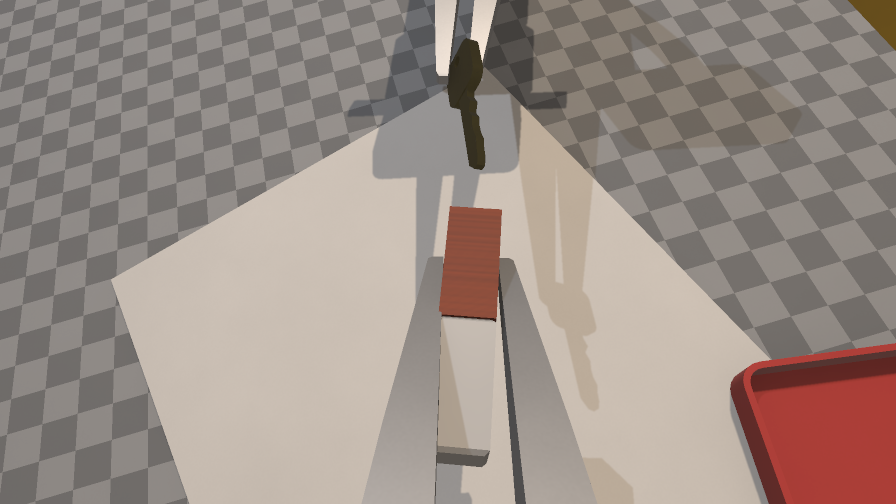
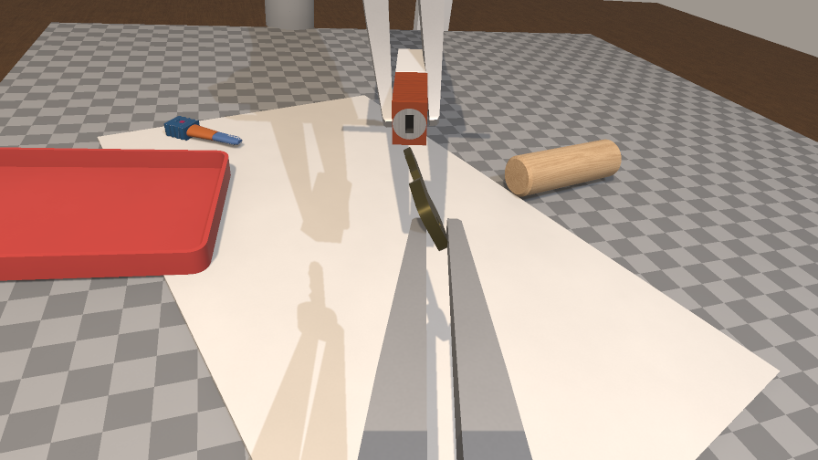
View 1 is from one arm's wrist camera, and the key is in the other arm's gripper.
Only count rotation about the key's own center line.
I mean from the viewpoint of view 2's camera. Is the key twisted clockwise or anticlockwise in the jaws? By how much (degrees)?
Anticlockwise, 24 degrees

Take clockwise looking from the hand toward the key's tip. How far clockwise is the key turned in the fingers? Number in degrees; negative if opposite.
-24

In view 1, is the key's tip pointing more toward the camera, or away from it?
Toward

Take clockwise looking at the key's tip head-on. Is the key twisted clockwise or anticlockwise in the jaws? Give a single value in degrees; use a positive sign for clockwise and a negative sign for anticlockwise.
24

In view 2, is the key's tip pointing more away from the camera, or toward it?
Away
